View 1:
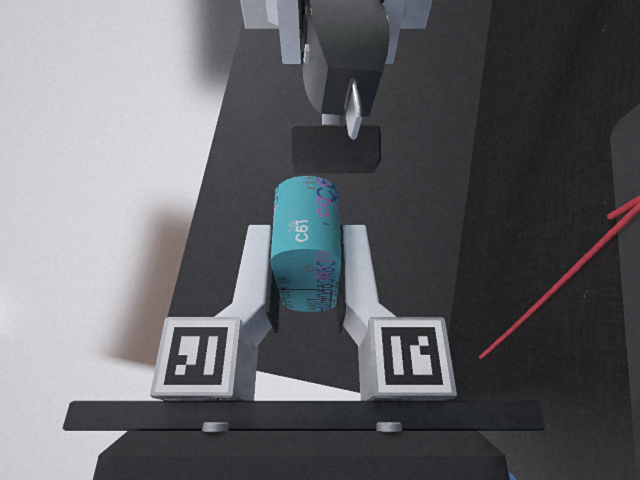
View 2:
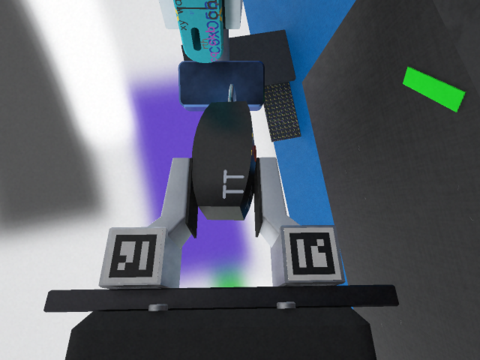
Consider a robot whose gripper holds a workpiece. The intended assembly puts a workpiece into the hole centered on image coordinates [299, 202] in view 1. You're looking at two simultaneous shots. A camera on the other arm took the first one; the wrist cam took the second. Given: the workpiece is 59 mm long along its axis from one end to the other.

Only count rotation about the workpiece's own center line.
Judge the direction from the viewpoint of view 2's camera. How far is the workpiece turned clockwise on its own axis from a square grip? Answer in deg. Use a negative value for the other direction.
-7
